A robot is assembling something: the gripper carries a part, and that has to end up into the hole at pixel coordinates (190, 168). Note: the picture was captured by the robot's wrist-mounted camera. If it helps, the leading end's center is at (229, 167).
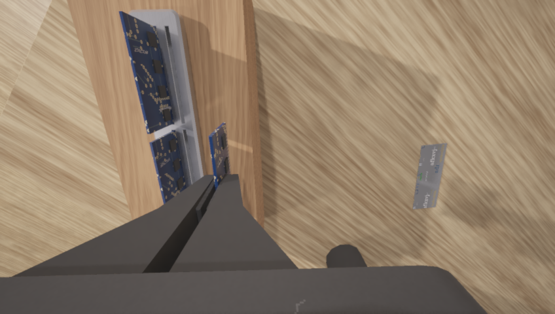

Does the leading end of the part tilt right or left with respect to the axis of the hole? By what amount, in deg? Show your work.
Leading end at (229, 167)
10 mm back along its center line: (226, 173)
If it were straight, that would be at (226, 173)
The difference has a component of 0.5 px right
At about 1.7 px/mm, that's 0.5 / 1.7 = 0.3 mm
Its back end leans asin(0.3 / 10) = 2° that way, so its leading end points left
Final answer: 2° left
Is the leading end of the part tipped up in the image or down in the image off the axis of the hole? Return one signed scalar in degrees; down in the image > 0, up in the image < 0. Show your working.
Leading end at (229, 167)
10 mm back along its center line: (226, 173)
If it were straight, that would be at (226, 173)
The difference has a component of 0.2 px up in the image
At about 1.55 px/mm, that's 0.2 / 1.55 = 0.1 mm
Its back end leans asin(0.1 / 10) = 1° that way, so its leading end points down in the image
Final answer: 1
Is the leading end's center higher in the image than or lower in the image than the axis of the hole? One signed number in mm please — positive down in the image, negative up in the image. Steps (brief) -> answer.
Leading end at (229, 167), hole at (190, 168)
Gap along the axis ≈ 19.1 mm
Pushed straight in, it lands at (233, 157)
Its miss has a component of 11.3 px up in the image
Scale that way ≈ 1.29 px/mm
Offset = 11.3 / 1.29 = 8.8 mm
Final answer: -8.8
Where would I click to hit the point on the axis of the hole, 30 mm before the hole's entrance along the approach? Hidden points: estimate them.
(173, 188)
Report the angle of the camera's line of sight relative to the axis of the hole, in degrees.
30
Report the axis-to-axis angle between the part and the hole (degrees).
2
